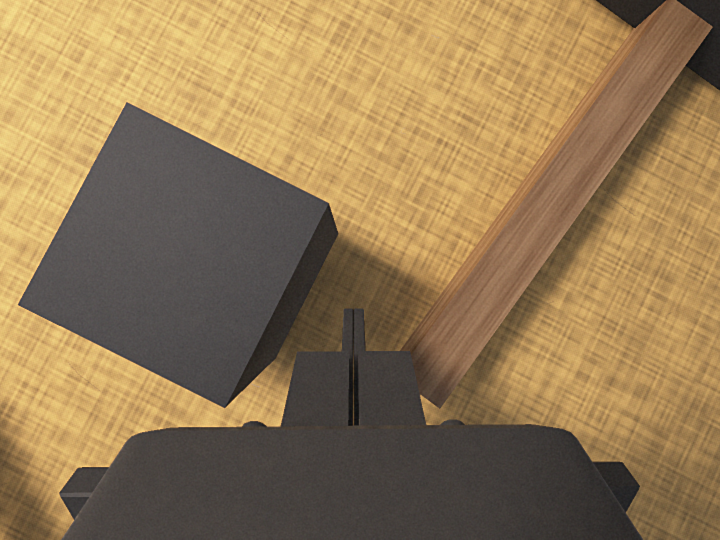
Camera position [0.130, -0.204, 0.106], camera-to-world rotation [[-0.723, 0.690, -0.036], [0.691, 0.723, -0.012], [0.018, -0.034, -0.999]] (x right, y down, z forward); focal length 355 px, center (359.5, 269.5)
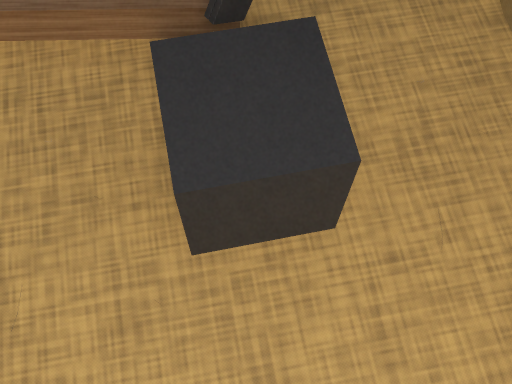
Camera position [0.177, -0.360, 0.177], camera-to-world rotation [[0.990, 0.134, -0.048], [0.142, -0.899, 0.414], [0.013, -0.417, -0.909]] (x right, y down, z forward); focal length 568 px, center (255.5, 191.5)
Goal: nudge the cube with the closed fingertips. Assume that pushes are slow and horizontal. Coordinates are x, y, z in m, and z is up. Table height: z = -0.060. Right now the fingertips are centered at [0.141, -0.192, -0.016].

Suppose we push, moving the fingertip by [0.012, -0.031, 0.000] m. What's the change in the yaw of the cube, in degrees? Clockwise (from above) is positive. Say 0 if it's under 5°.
0

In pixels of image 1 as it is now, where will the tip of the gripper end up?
[265, 289]

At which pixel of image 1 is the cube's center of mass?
[218, 260]

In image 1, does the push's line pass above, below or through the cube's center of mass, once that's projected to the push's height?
Through it

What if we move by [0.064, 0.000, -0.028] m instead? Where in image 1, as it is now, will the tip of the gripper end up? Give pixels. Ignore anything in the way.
[241, 430]

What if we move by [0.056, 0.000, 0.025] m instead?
[200, 493]

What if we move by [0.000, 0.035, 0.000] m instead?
[425, 407]

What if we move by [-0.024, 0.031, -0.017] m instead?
[453, 340]

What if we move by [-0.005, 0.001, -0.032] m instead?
[364, 315]

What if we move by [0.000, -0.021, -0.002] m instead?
[311, 286]
